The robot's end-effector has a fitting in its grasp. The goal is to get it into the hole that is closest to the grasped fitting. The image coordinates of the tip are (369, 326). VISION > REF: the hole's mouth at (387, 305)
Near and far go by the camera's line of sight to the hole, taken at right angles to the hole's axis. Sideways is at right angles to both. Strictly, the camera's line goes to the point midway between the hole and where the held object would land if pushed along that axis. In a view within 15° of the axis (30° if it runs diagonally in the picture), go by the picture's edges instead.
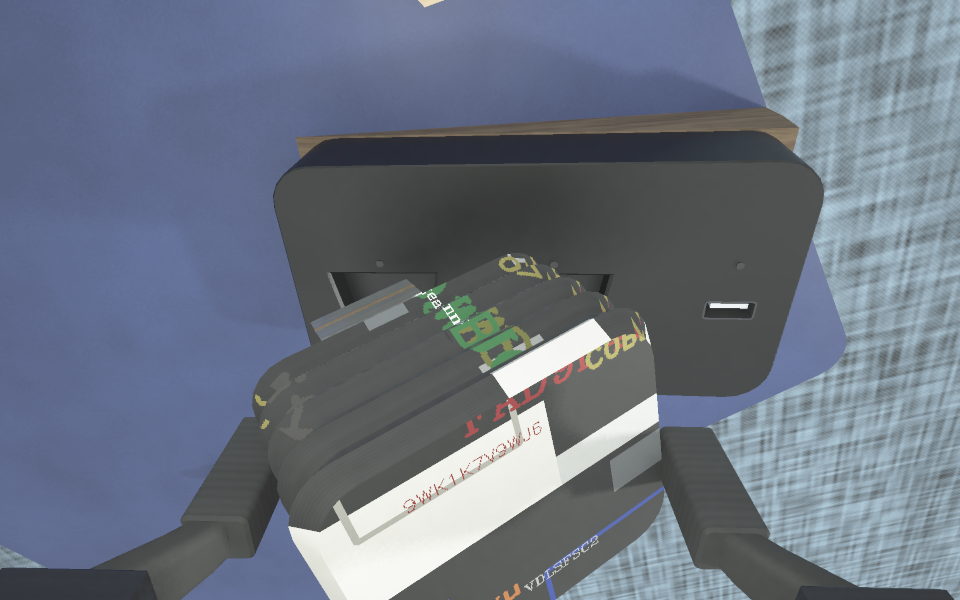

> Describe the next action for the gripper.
Tilt the fitting's rear end 27 deg to the left and 24 deg further from the camera, pivoting on its tip. Roll it 10 deg clockwise, as seen from its rear end. Shift the fitting 2.0 mm to the right and 3.6 mm further from the camera. Then guide it straight in.
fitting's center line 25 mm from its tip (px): (406, 371)
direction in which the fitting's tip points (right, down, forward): [-0.48, -0.35, 0.80]
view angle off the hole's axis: 37 deg
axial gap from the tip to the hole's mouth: 15.9 mm
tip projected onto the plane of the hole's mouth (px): (384, 293)
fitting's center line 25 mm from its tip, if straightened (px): (339, 393)
